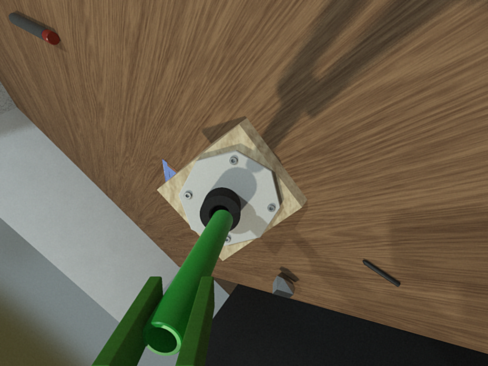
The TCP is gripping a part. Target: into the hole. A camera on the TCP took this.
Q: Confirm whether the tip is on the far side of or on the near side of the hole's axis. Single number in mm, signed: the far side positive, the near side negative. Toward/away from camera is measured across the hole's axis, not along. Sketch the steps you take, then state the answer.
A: Tip at (222, 219), hole at (220, 214)
Gap along the axis ≈ 16.1 mm
Pushed straight in, it lands at (224, 209)
Its miss has a component of 5.7 px to the near side
Scale that way ≈ 1.24 px/mm
Offset = 5.7 / 1.24 = 4.6 mm
Final answer: -4.6
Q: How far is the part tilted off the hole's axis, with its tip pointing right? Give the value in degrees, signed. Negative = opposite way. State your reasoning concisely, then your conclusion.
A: Tip at (222, 219)
50 mm back along its center line: (200, 263)
If it were straight, that would be at (214, 264)
The difference has a component of 14.1 px left
At about 2.07 px/mm, that's 14.1 / 2.07 = 6.8 mm
Its tail end leans asin(6.8 / 50) = 8° that way, so its tip points right
Final answer: +8
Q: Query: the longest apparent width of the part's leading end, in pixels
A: 21
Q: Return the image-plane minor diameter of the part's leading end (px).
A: 19
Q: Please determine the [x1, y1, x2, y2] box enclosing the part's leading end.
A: [212, 209, 233, 228]
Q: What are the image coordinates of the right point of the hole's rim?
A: (229, 216)
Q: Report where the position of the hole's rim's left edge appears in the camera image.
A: (210, 213)
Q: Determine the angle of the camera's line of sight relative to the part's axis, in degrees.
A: 28
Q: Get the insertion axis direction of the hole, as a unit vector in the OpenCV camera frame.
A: [0.00, -0.30, 0.96]
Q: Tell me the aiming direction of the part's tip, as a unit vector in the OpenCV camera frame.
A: [0.14, -0.29, 0.95]
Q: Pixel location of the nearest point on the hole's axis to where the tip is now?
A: (217, 224)
